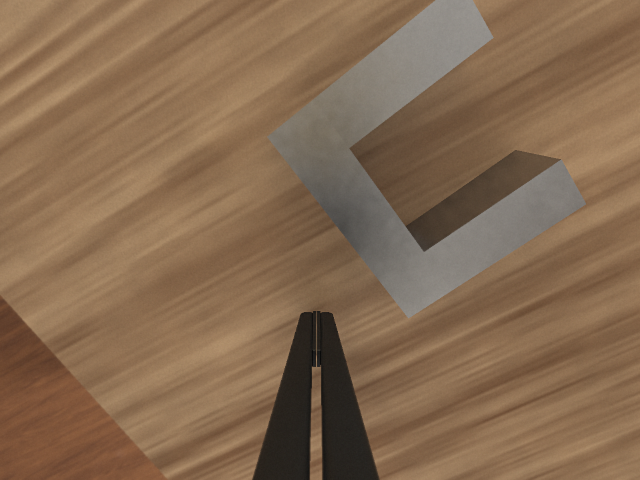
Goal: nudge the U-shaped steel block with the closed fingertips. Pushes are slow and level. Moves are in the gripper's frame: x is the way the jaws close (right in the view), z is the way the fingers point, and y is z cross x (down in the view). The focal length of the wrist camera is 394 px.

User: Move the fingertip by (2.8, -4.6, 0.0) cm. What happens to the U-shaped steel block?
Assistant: It slides, and turns counterclockwise by about 15° (seen from above).
